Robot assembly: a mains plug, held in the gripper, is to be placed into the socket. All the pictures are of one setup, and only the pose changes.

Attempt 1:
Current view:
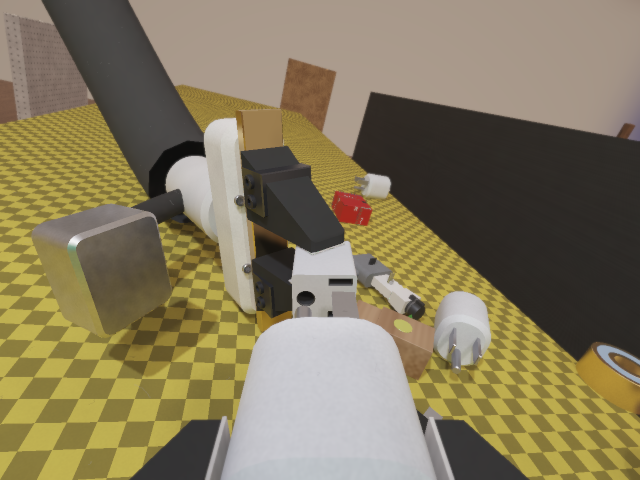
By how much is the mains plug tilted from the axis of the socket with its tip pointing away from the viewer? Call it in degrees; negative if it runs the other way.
0
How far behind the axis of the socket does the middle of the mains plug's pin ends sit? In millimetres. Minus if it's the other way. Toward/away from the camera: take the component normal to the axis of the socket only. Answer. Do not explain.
-4
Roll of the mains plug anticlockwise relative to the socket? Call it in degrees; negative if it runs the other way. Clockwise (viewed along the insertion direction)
0
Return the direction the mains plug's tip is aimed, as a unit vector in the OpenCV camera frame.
[0.00, -0.43, 0.90]
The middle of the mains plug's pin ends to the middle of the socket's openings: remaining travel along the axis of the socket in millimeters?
12 mm

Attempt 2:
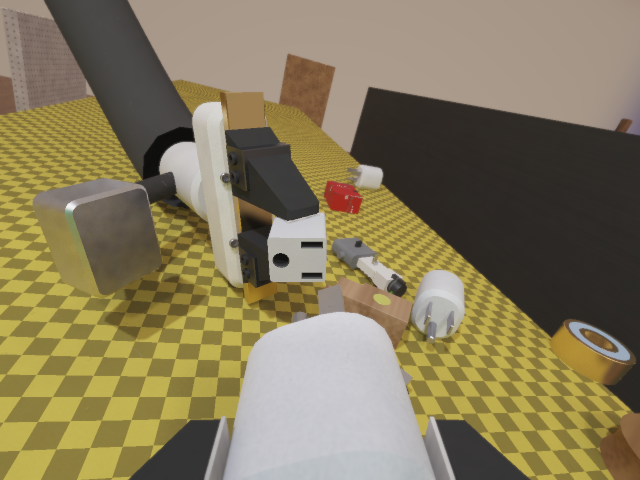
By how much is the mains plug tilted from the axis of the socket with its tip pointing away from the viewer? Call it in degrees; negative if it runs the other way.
+1
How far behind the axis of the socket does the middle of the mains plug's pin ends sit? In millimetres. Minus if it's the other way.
+1
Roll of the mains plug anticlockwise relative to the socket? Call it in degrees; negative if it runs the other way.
+20
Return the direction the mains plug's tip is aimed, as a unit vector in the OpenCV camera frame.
[-0.03, -0.44, 0.90]
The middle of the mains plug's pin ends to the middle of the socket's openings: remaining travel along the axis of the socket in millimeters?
27 mm

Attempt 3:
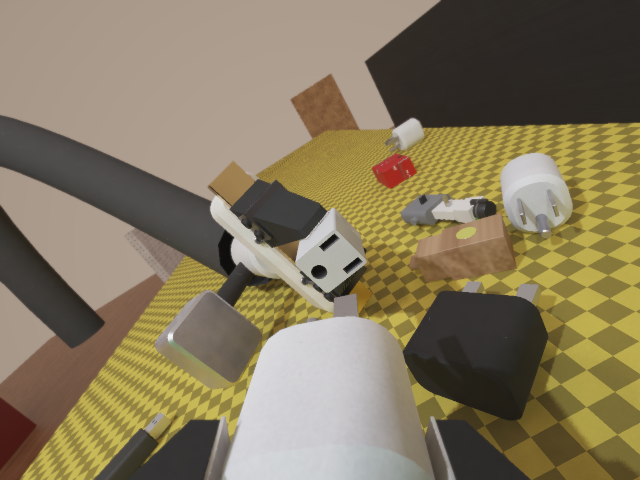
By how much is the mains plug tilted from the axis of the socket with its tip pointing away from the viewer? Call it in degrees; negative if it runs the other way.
+2
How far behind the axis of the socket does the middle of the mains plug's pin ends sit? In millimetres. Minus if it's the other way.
+2
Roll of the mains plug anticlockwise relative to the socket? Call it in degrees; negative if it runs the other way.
-28
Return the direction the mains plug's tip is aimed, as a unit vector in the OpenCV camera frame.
[0.06, -0.37, 0.93]
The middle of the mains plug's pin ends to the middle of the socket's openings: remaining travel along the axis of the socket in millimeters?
30 mm

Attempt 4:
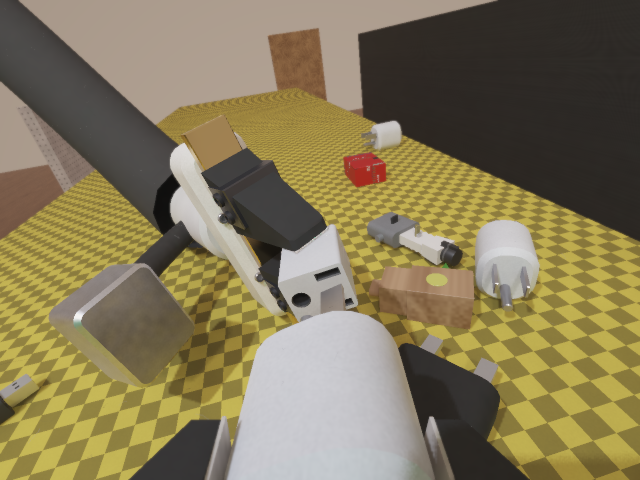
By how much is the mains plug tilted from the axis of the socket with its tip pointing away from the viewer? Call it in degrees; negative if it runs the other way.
+6
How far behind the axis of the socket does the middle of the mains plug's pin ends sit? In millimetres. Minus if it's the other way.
-1
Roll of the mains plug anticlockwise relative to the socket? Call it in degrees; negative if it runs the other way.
+7
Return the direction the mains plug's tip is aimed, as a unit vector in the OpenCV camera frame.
[0.01, -0.42, 0.91]
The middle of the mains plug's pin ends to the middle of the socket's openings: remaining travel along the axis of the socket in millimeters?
9 mm

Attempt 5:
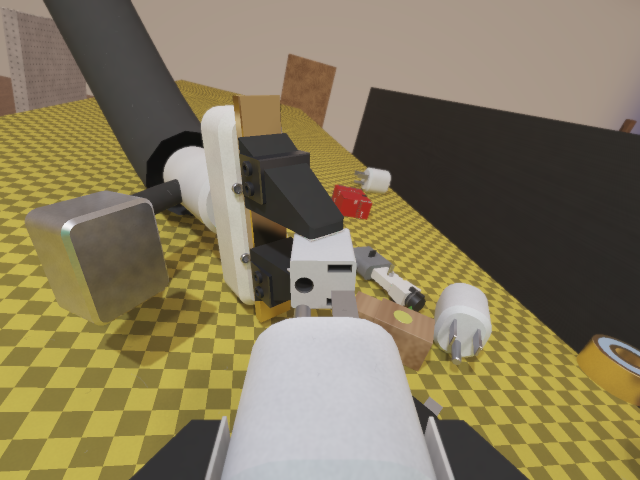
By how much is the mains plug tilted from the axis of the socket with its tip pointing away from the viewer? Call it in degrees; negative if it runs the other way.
0
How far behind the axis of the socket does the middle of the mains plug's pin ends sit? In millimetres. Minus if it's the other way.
0
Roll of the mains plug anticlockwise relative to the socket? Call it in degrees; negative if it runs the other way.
0
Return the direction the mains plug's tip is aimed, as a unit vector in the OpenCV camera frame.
[-0.01, -0.45, 0.90]
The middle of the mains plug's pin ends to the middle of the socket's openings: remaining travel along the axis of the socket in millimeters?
12 mm

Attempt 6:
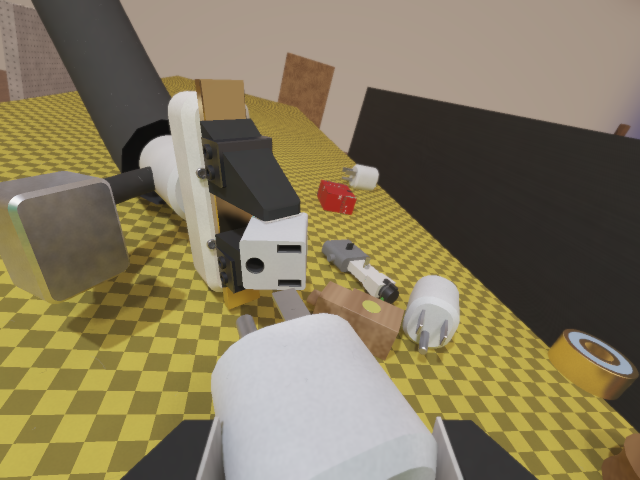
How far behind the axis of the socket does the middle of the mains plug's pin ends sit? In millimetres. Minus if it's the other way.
+4
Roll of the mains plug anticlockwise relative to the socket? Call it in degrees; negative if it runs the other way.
+1
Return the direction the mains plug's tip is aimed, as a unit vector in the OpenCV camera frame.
[-0.40, -0.43, 0.81]
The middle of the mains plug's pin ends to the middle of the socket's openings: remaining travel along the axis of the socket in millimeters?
19 mm

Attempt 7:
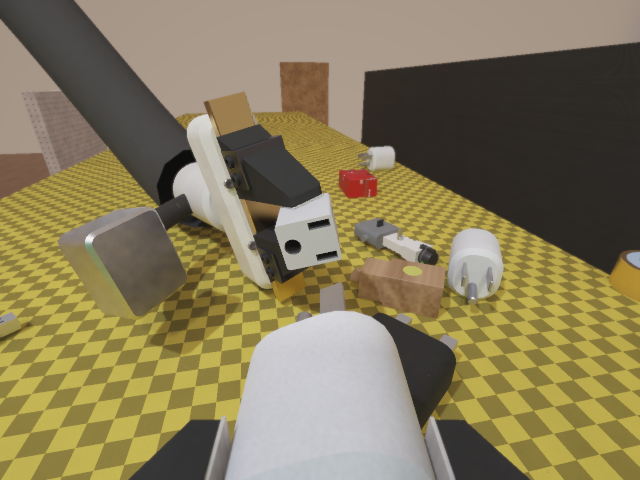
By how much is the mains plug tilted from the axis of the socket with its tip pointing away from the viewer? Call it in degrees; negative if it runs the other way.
0
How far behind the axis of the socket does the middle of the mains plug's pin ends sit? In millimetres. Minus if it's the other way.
+7
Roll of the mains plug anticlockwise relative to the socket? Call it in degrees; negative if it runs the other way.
+10
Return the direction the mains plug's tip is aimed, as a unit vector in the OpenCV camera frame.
[-0.01, -0.45, 0.90]
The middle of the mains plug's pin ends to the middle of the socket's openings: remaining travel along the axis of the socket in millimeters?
29 mm

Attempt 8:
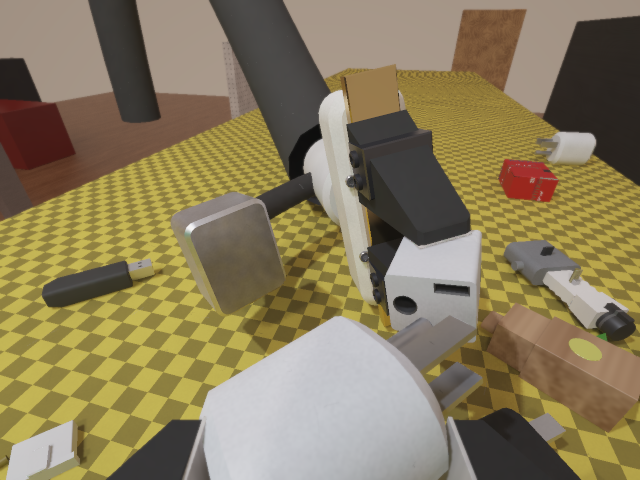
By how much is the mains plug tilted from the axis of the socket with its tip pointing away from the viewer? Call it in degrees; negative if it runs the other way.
-8
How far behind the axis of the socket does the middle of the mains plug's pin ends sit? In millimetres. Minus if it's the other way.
0
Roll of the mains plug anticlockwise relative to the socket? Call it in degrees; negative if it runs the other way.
+7
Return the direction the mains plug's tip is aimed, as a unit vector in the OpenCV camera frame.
[0.84, -0.40, 0.36]
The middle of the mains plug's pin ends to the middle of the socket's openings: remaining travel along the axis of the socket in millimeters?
7 mm
